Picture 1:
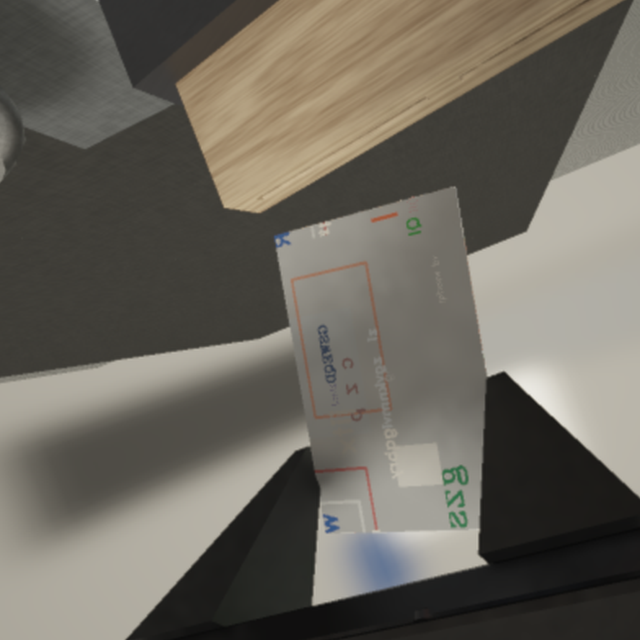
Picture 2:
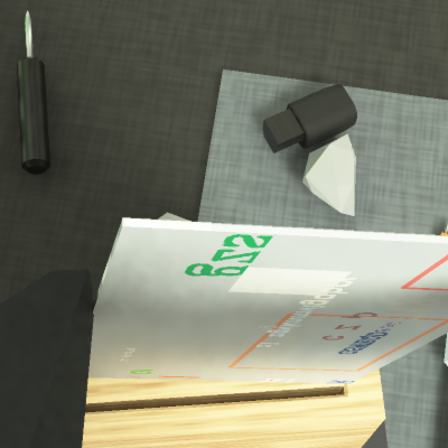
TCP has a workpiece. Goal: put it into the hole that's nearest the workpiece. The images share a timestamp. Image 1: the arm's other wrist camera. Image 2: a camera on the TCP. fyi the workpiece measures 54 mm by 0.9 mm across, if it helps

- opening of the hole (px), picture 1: (336, 153)
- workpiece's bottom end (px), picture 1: (358, 212)
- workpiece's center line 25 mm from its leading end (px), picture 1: (374, 305)
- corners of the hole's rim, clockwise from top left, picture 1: (260, 197), (422, 99), (425, 102), (265, 198)
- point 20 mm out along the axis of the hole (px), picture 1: (364, 224)
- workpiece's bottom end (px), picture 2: (213, 378)
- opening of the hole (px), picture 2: (211, 398)
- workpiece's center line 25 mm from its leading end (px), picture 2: (243, 351)
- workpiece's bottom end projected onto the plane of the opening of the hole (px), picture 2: (212, 399)
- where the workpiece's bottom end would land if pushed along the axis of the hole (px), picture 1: (336, 153)
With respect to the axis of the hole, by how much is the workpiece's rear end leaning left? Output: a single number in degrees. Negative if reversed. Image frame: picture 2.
-10
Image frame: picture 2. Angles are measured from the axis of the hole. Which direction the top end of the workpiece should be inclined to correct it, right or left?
It should be inclined to the left.
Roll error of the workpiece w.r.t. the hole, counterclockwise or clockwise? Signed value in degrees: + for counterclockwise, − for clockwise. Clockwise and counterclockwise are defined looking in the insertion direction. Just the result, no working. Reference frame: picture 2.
-3
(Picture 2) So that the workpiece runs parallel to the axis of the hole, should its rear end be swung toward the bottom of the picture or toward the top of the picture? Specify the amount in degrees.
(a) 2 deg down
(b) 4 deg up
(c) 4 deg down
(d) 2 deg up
b
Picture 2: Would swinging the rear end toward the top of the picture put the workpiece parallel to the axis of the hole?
yes
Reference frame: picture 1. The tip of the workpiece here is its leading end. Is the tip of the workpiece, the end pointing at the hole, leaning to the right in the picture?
Yes
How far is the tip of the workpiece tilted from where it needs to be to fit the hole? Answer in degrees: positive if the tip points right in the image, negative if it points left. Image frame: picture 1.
+11°
